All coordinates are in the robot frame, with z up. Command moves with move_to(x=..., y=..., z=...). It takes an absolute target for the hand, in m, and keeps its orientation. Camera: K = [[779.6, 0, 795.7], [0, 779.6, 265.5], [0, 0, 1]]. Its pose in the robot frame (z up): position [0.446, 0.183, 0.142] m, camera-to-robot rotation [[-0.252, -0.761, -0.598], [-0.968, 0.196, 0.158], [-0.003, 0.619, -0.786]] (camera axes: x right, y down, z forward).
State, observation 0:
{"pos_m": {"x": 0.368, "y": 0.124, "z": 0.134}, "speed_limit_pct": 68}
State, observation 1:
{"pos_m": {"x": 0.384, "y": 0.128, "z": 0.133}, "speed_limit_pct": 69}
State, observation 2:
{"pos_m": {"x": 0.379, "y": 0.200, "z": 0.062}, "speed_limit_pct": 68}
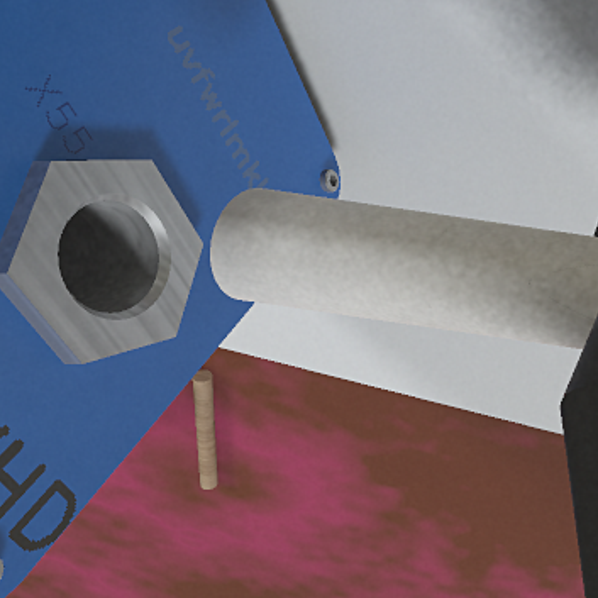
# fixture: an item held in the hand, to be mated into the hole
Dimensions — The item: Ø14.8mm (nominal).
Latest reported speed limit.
68%
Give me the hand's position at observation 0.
{"x": 0.368, "y": 0.124, "z": 0.134}
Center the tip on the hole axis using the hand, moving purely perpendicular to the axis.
move_to(x=0.377, y=0.200, z=0.061)
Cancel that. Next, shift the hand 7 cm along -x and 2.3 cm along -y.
move_to(x=0.309, y=0.177, z=0.062)
